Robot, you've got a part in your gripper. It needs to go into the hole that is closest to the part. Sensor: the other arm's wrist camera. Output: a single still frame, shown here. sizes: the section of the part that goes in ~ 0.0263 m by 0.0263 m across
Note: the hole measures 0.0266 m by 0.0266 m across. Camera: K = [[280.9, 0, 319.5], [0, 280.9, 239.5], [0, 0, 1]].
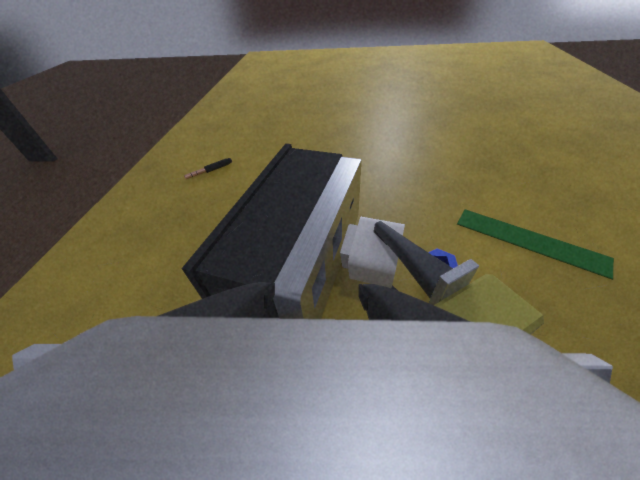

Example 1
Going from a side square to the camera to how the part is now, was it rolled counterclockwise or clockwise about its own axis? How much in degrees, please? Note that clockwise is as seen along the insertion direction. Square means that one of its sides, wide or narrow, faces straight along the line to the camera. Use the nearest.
clockwise, 27°
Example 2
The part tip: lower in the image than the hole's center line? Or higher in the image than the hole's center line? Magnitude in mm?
lower, 4.5 mm
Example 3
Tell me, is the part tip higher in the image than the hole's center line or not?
no
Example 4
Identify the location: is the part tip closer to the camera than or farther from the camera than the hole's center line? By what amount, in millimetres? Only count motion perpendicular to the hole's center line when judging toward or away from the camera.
Can't tell exactly from this view: somewhere between 18.0 mm closer and 1.0 mm closer. I'd look again from closer, or from another side.
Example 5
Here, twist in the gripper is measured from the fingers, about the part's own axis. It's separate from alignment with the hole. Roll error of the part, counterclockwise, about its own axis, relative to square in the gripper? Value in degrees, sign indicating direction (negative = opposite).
+15
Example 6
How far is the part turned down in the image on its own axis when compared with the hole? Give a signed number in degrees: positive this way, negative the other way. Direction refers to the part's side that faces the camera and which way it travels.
+15
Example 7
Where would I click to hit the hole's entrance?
x=337, y=238
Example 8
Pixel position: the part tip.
x=345, y=246
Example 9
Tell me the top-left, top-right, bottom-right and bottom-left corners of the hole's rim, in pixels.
x=342, y=216, x=341, y=238, x=333, y=261, x=332, y=238
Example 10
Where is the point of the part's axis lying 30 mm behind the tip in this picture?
x=382, y=253
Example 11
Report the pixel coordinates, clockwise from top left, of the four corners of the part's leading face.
x=348, y=224, x=349, y=240, x=342, y=266, x=340, y=252
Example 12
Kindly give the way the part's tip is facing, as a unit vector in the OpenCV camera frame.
[-0.95, -0.20, 0.26]
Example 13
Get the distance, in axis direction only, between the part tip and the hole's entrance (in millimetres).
8.1 mm
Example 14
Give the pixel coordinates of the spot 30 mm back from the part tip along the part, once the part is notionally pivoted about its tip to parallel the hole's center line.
x=382, y=253
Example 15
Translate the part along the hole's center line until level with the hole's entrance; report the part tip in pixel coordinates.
x=335, y=244
